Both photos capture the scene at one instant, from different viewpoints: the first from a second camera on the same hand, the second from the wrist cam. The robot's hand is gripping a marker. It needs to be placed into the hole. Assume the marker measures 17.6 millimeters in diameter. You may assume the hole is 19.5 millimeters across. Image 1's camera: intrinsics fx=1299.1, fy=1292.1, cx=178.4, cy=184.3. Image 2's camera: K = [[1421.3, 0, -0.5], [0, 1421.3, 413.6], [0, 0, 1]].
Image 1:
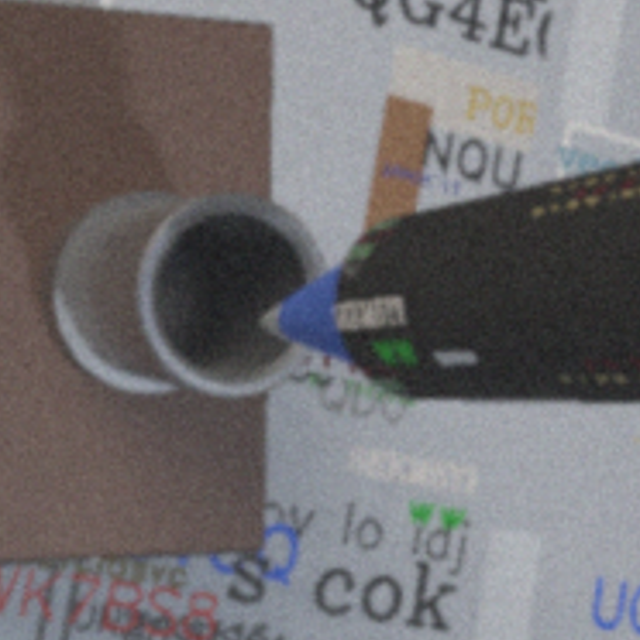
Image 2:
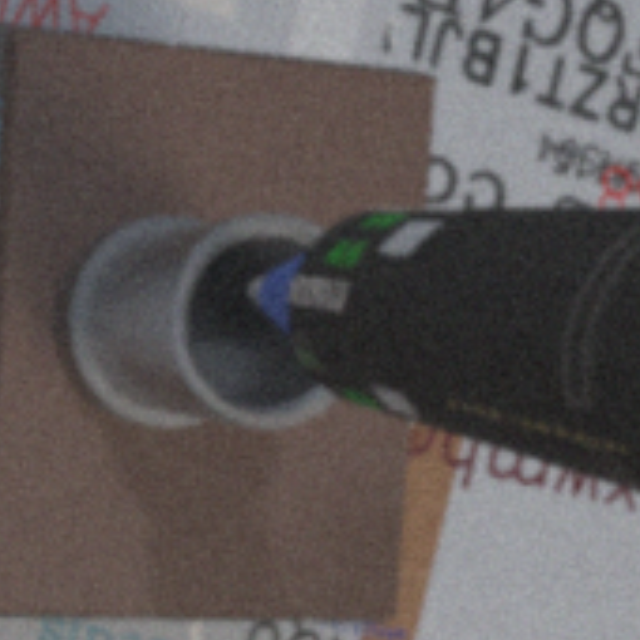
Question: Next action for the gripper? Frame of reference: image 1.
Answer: Swing the marker's tail end 5 deg down in the image and 3 deg towards the camera, pivoting on its leading end. Move the marker 3.1 mm up in the image and 3.2 mm towards the camera. Then slide it straight in.
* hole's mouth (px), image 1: [236, 294]
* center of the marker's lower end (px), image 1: [267, 322]
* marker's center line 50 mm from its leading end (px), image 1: [537, 293]
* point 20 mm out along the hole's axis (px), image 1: [308, 296]
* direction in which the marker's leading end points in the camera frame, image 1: [-0.38, 0.14, 0.91]
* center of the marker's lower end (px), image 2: [255, 289]
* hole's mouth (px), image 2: [271, 321]
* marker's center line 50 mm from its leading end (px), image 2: [484, 323]
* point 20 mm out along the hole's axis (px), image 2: [356, 320]
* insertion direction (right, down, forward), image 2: [-0.23, -0.06, 0.97]
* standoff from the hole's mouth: 2.1 mm
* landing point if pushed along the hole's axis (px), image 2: [248, 290]
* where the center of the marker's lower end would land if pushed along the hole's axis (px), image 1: [260, 321]
